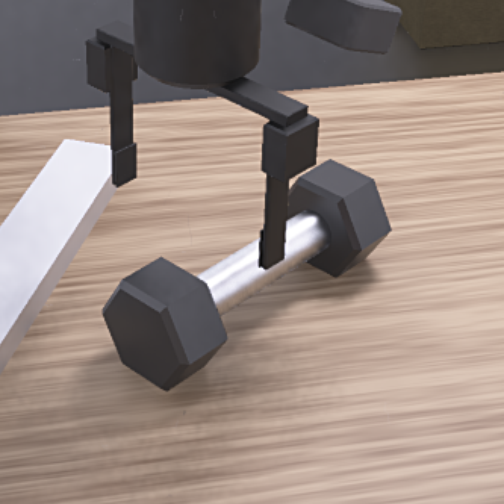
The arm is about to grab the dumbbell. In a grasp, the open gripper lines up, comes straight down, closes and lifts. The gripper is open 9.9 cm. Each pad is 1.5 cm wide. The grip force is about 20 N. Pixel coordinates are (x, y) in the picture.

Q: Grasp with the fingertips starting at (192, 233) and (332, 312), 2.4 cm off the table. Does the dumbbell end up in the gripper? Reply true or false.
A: true
